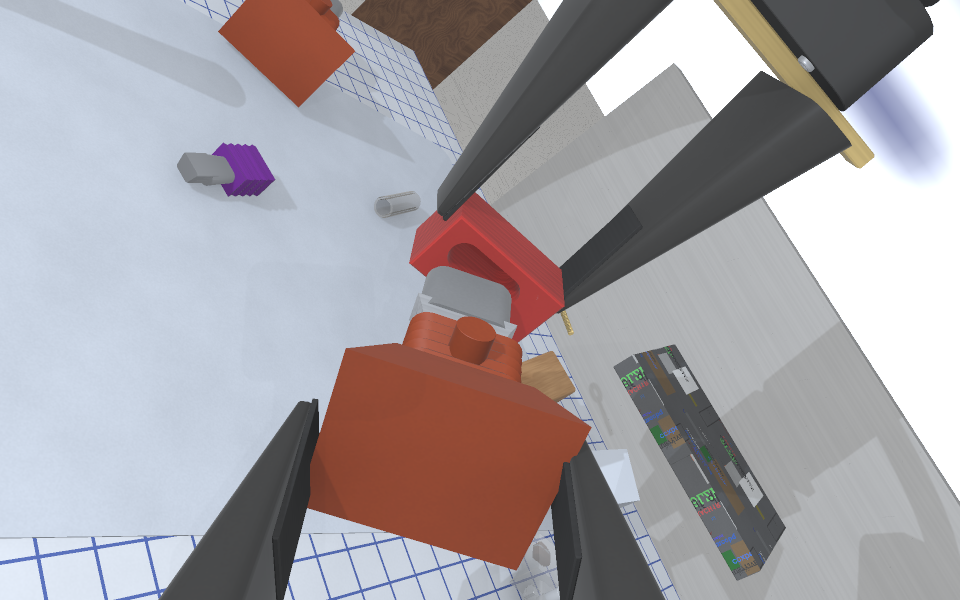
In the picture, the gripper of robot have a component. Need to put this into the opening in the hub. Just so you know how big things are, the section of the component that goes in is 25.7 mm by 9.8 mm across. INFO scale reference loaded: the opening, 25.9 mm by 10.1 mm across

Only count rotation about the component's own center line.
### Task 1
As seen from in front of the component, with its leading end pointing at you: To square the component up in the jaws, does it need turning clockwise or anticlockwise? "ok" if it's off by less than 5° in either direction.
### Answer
clockwise

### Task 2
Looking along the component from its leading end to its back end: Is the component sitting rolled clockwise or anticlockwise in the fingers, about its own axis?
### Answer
anticlockwise

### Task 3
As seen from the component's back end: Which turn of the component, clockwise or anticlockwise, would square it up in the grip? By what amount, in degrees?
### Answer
anticlockwise, 14°

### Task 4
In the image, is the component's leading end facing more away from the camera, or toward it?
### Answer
away

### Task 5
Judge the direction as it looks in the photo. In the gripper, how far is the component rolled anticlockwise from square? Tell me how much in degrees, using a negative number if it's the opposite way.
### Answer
-14
